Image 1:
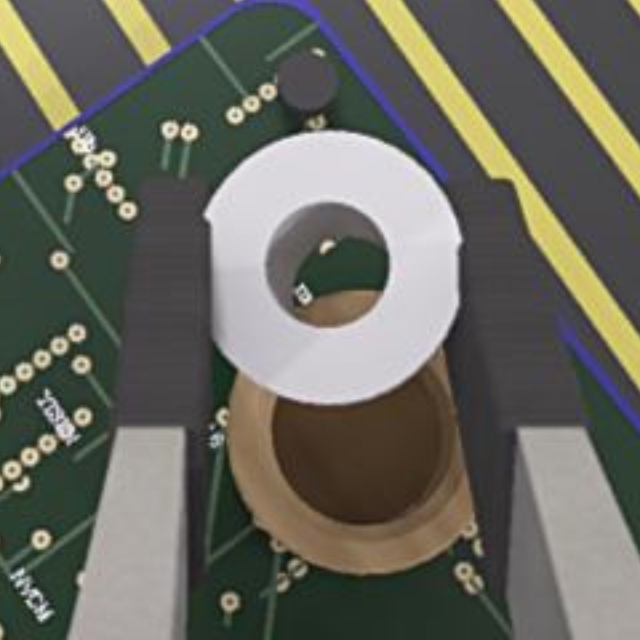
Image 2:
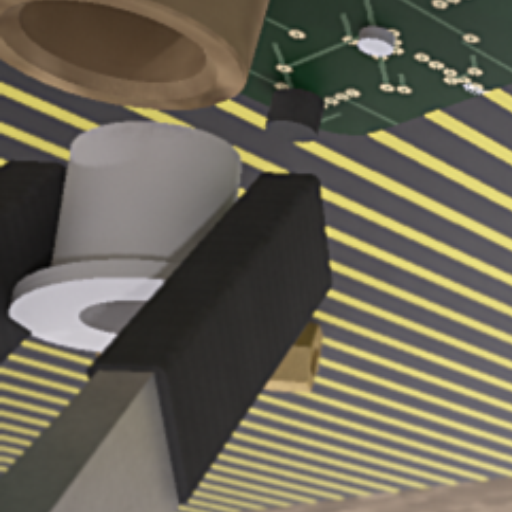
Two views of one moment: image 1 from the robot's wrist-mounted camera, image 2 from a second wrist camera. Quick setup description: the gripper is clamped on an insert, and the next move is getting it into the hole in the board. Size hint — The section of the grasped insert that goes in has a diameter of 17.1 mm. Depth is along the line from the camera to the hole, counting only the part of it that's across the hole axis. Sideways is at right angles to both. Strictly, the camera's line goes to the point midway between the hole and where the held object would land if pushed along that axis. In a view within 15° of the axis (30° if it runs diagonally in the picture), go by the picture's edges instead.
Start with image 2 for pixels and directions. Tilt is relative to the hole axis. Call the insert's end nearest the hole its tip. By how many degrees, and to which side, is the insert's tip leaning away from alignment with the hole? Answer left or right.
7 degrees, left
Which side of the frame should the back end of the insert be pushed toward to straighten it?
Left
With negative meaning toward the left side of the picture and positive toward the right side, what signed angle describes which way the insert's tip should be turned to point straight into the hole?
+7°
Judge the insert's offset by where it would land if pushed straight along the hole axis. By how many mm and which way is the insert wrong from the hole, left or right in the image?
7.5 mm right
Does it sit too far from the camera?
Yes.
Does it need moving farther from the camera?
No.
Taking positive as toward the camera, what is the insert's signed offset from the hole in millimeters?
-10.0 mm
